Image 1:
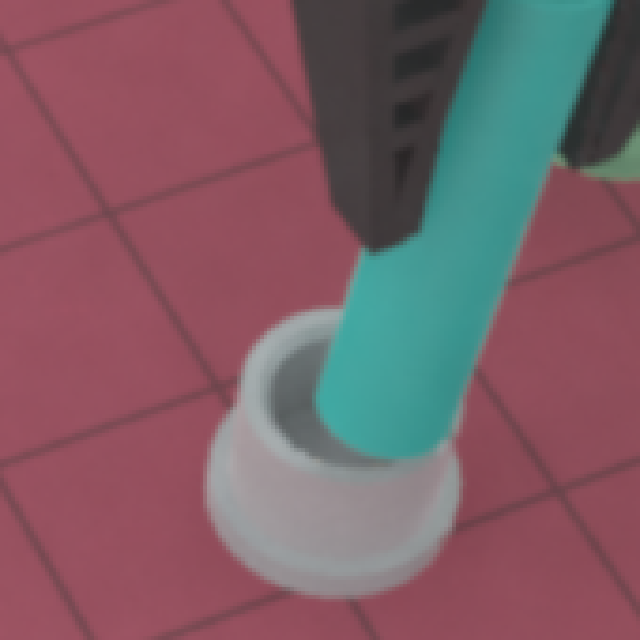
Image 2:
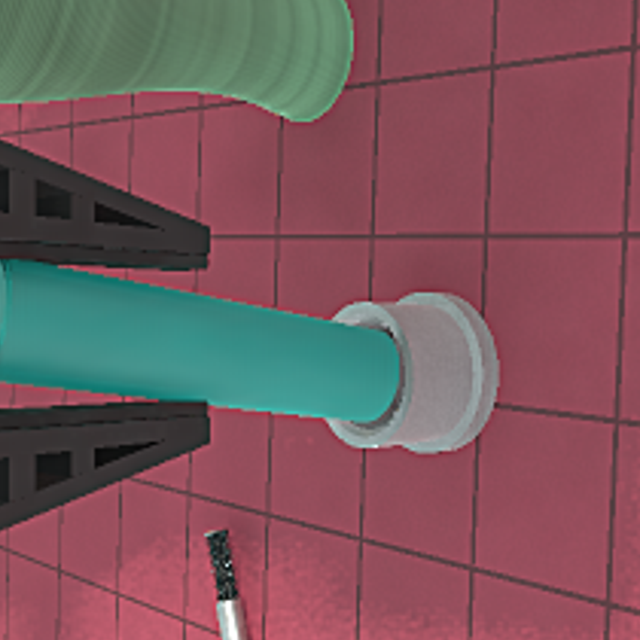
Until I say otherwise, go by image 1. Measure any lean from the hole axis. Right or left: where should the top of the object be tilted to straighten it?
left

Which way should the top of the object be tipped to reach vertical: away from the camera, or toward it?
toward

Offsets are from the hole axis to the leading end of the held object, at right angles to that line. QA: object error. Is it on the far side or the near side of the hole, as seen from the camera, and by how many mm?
Near side, 4 mm

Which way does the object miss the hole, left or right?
right
